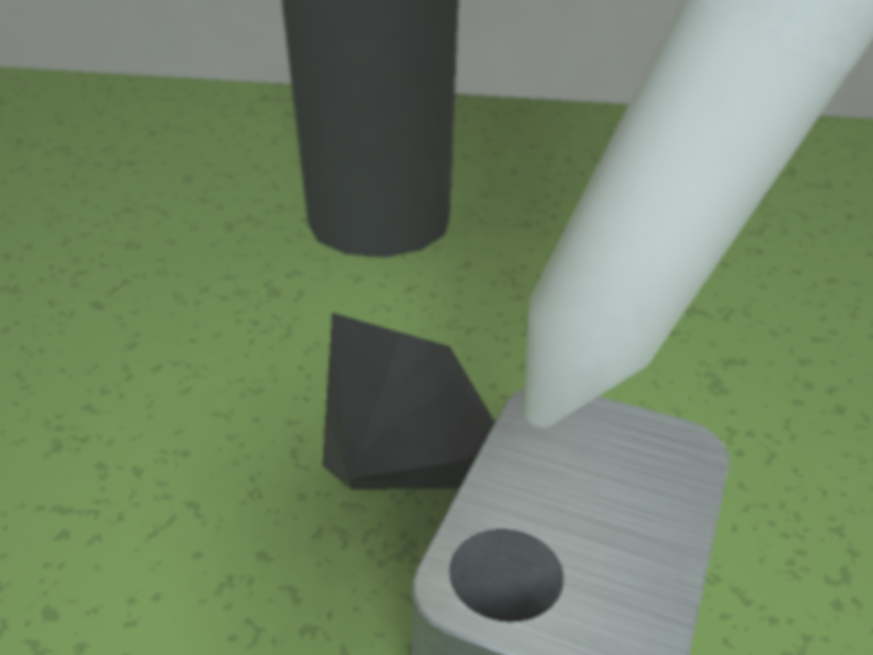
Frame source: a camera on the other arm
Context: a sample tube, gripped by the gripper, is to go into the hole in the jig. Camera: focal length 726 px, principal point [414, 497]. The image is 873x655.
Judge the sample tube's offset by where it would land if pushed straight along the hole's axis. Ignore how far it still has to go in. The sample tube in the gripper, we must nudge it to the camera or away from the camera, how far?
To the camera, 2.1 mm.

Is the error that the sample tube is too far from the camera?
Yes

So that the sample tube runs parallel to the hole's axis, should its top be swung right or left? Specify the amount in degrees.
18° left

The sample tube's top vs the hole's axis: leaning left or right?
Right

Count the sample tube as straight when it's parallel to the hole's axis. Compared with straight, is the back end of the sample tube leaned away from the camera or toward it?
Away from the camera

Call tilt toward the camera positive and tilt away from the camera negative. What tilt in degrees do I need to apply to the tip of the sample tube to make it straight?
-7°

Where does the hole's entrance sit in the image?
[506, 573]

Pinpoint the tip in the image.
[537, 417]

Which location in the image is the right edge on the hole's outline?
[564, 583]

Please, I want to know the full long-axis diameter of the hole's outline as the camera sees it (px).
116

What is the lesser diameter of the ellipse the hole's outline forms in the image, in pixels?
92

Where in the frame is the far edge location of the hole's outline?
[513, 529]

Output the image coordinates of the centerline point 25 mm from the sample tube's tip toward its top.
[622, 273]

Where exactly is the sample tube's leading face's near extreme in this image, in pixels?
[536, 426]

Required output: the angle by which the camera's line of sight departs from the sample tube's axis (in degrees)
58

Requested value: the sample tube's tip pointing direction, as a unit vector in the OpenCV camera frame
[-0.33, 0.66, 0.67]

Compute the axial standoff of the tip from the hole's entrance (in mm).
37.7

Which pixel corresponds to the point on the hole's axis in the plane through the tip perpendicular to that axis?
[529, 425]

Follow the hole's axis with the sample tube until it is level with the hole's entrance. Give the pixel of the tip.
[512, 565]
